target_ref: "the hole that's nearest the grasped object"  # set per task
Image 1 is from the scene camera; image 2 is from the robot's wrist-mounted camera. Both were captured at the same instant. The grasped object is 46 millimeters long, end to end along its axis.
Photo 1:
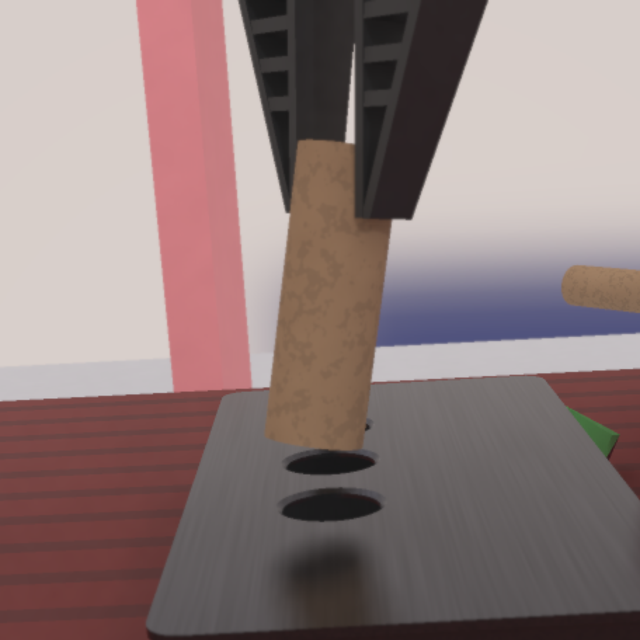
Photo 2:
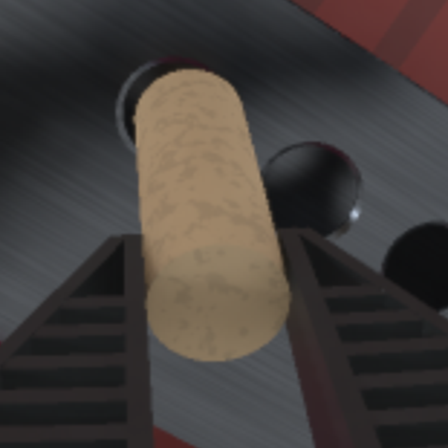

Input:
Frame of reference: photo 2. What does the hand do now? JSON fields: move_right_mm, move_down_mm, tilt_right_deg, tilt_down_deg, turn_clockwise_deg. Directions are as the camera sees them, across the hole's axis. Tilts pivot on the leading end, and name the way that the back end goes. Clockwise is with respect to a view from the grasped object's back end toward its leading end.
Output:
{"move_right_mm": -1.7, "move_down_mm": 1.6, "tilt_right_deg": -1, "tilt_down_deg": -13, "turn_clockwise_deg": 0}
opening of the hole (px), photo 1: (331, 503)
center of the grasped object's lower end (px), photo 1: (313, 441)
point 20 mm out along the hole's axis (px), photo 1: (324, 384)
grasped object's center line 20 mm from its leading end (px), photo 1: (328, 317)
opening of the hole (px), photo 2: (174, 113)
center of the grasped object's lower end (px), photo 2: (189, 119)
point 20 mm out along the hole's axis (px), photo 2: (180, 146)
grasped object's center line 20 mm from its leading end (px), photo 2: (200, 187)
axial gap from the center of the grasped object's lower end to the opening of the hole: 11 mm
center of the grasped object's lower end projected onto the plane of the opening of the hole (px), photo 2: (185, 103)
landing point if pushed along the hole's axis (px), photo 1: (317, 503)
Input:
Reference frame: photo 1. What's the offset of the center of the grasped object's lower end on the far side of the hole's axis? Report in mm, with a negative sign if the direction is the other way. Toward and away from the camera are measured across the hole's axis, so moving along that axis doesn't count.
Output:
+1
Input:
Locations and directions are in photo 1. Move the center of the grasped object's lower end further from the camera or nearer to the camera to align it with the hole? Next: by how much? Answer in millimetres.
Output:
nearer, 1 mm
